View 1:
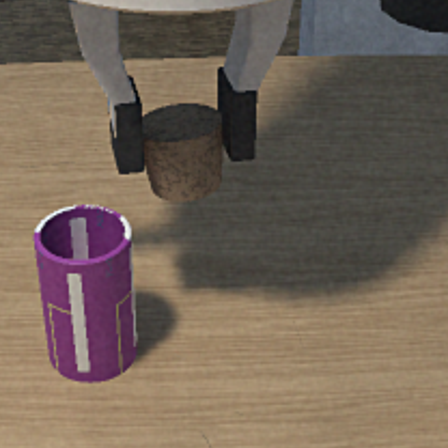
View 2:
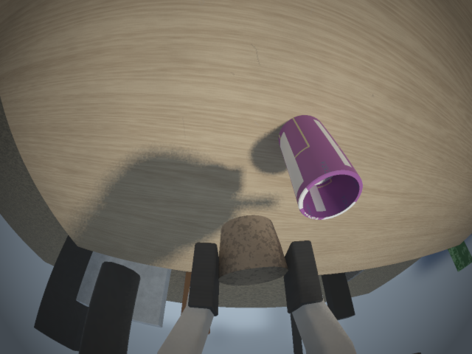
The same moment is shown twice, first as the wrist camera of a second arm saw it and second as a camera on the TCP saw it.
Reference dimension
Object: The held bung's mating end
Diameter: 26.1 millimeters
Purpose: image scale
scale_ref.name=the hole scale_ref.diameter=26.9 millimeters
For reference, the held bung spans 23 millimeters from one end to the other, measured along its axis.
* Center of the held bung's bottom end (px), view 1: (186, 183)
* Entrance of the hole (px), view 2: (332, 198)
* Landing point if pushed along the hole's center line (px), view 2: (246, 223)
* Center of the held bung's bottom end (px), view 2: (247, 229)
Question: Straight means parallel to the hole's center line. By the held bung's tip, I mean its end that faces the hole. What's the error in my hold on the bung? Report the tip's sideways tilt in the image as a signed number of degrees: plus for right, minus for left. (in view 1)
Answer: 5.9°
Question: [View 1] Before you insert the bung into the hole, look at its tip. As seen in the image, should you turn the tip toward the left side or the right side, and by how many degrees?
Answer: The left side, 5.9 degrees
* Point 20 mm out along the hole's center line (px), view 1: (77, 179)
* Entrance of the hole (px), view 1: (82, 232)
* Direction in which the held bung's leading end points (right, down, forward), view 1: [0.14, 0.87, 0.48]
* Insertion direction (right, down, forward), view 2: [0.00, -0.65, 0.76]
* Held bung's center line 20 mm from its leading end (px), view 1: (179, 129)
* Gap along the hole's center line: 2.9 mm
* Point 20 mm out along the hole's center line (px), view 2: (347, 237)
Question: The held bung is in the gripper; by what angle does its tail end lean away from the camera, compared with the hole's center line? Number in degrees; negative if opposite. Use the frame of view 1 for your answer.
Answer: 5.3
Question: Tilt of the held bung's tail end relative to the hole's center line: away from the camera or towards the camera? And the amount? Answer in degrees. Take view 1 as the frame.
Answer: Away, 5.3°
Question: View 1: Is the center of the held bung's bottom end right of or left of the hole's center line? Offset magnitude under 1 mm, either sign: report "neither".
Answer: Right
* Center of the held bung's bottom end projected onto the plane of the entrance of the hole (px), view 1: (186, 190)
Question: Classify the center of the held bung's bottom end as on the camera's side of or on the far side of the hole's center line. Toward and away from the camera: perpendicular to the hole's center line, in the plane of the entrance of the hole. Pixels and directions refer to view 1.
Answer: Far side
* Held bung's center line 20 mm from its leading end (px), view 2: (252, 271)
